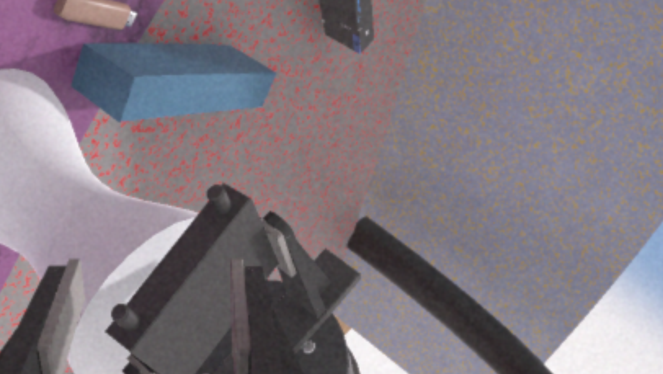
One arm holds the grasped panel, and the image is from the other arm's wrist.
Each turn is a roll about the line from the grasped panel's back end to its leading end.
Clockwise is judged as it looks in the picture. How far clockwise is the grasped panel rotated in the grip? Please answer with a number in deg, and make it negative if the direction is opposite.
-6
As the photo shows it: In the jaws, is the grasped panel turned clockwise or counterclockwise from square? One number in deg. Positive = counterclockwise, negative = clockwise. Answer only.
6
